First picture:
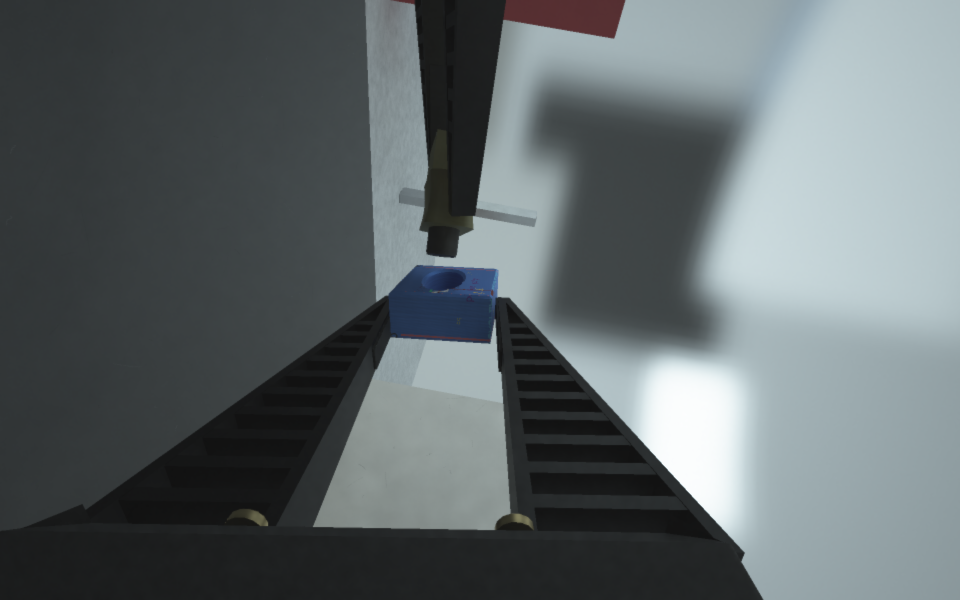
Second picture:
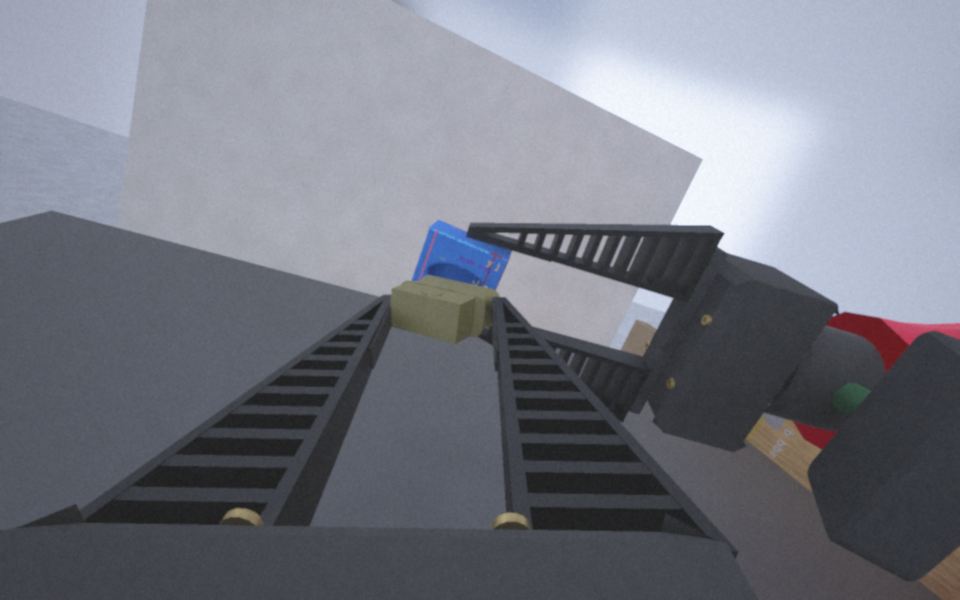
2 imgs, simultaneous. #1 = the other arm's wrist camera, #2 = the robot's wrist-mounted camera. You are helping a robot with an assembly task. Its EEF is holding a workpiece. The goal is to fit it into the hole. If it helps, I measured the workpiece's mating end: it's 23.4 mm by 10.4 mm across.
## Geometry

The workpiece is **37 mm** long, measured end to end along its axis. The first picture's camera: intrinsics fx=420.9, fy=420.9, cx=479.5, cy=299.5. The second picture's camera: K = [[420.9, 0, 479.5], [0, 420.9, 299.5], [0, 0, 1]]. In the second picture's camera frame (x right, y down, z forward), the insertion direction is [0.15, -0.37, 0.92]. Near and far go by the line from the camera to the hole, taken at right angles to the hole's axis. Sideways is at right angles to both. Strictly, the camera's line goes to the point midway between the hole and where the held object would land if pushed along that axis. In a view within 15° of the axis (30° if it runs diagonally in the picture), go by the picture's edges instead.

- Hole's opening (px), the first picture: [444, 278]
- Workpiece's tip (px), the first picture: [441, 255]
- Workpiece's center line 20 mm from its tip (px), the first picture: [448, 197]
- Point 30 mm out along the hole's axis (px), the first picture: [444, 194]
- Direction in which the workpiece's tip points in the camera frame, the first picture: [-0.12, 0.99, 0.05]
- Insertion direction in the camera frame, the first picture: [-0.03, 0.95, 0.32]
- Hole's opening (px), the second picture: [455, 282]
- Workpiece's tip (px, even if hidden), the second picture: [466, 296]
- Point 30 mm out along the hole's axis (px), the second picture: [439, 308]
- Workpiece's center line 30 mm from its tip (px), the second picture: [433, 311]
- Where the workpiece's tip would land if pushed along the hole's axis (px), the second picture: [470, 288]
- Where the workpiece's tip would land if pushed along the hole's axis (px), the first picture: [441, 284]

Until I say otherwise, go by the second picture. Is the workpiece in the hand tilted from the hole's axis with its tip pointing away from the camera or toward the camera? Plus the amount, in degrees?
Away, 2 degrees

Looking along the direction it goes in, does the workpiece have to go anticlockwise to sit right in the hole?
No

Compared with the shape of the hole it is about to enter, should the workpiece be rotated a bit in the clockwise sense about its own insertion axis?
Yes

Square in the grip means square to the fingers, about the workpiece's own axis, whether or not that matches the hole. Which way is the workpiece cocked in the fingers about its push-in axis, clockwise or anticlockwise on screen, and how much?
clockwise, 7°

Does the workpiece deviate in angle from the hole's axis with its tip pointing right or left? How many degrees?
Right, 17 degrees

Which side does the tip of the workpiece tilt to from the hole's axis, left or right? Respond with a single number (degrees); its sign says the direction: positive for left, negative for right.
-17

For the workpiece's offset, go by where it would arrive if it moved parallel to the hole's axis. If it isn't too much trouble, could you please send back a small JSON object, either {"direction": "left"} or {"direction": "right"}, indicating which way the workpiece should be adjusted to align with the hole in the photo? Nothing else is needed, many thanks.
{"direction": "left"}

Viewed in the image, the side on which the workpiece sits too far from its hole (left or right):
Right

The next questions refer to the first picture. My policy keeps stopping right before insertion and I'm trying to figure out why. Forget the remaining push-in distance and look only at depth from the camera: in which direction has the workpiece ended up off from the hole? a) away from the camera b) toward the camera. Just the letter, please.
b

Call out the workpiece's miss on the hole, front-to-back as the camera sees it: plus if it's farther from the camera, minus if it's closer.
-7.3 mm
